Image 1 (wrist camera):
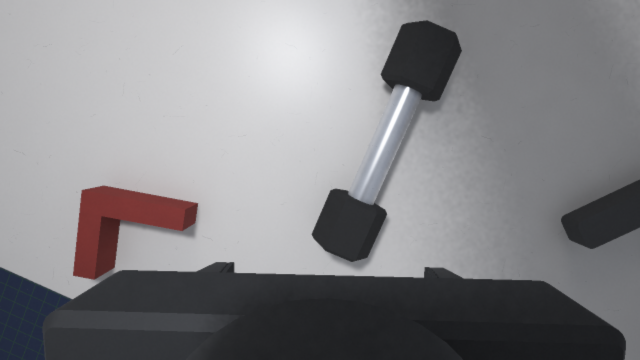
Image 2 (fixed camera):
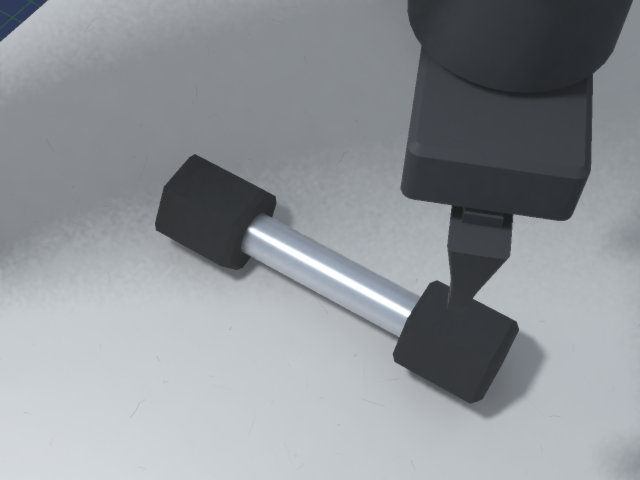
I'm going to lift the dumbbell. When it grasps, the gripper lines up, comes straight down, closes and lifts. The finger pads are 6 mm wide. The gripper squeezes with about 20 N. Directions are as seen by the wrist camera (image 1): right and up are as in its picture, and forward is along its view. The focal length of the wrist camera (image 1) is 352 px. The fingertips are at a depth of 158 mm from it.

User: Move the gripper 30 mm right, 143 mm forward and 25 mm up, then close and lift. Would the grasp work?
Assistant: No.

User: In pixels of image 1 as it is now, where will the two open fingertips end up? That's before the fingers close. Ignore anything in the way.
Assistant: (310, 197) and (409, 198)

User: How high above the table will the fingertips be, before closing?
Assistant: 28 mm

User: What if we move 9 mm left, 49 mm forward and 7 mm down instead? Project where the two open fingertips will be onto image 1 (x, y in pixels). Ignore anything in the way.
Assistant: (239, 259) and (383, 263)

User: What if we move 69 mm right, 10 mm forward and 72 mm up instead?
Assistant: (382, 111) and (563, 114)
